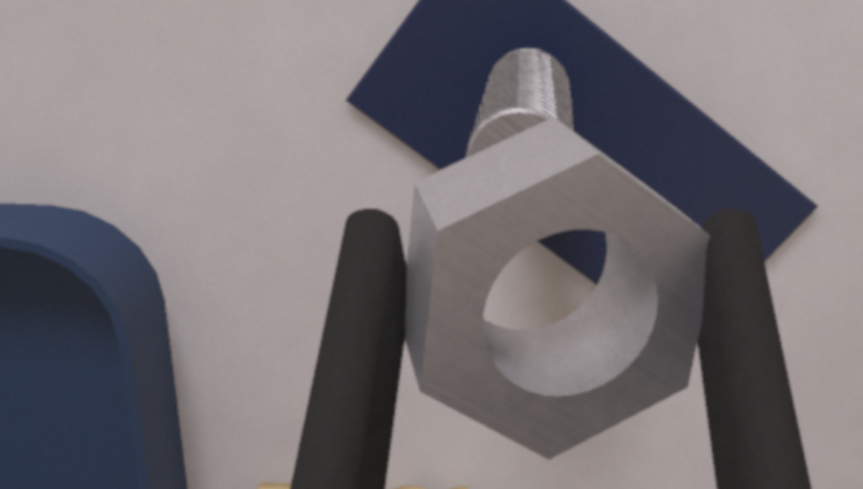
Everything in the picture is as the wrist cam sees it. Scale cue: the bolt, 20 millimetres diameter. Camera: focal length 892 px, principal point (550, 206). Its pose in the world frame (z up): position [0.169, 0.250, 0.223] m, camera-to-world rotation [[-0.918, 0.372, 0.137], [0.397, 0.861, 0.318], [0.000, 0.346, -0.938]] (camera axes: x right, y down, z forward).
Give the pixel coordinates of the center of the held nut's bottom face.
(532, 258)
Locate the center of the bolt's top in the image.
(520, 161)
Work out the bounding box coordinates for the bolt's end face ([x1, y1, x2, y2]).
[469, 112, 571, 209]
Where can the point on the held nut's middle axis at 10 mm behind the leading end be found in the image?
(554, 289)
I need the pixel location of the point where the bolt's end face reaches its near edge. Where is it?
(524, 112)
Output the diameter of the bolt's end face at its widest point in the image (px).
101
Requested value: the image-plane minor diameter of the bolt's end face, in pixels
96
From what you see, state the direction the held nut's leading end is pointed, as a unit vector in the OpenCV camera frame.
[-0.28, -0.32, 0.91]
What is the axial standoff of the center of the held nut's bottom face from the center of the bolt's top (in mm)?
48
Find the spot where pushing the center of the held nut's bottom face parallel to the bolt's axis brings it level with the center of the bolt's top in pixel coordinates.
(537, 150)
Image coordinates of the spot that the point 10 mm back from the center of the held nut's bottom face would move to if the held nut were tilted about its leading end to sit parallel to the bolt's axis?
(530, 292)
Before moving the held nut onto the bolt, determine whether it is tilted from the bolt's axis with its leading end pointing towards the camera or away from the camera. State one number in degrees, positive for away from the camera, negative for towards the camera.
2
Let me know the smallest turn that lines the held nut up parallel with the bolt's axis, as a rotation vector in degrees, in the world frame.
[6, 15, 0]
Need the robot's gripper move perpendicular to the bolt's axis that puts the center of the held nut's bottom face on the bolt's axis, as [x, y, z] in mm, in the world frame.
[3.6, 0.6, 0.0]
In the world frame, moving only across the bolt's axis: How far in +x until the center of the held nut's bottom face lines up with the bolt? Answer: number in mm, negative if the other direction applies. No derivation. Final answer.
4
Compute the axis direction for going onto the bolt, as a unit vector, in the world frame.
[0.00, 0.00, -1.00]
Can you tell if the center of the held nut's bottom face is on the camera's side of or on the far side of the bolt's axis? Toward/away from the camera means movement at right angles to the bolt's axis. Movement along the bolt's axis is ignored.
Camera's side
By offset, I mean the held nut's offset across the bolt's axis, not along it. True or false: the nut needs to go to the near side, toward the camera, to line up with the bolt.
False
